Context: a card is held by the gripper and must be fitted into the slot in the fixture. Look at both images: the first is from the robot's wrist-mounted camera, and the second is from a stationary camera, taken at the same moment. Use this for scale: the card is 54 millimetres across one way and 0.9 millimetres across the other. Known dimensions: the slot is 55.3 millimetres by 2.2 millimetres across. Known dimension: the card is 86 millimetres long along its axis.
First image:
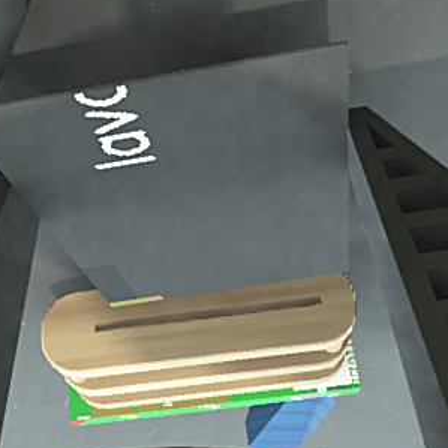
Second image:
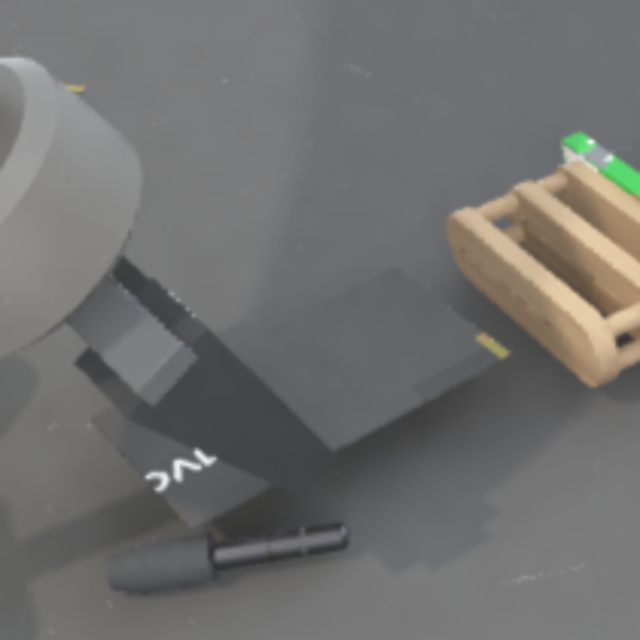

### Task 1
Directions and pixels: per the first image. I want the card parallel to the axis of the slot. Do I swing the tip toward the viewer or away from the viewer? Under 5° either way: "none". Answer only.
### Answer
none
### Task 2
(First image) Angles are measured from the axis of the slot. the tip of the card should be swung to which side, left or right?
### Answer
left
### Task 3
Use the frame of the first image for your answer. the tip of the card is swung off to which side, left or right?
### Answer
right
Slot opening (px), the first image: x=207, y=314
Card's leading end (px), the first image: x=228, y=287
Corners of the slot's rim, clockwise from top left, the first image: x=95, y=323, x=320, y=296, x=321, y=304, x=96, y=332
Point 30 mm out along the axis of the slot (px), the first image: x=197, y=268
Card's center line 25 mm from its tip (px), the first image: x=212, y=246
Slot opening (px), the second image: x=513, y=294
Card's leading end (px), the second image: x=451, y=309
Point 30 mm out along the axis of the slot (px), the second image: x=410, y=342
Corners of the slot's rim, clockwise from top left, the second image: x=461, y=246, x=569, y=339, x=570, y=346, x=462, y=252
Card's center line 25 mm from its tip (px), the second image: x=367, y=353
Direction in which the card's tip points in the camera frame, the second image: [0.75, -0.39, 0.53]
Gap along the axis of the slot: 15.2 mm
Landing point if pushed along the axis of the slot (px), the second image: x=502, y=285
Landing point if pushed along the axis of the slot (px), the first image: x=231, y=309
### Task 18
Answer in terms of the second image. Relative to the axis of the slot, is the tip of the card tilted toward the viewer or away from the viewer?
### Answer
Away
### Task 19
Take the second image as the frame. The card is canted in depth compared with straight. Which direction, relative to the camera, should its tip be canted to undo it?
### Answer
Toward the camera
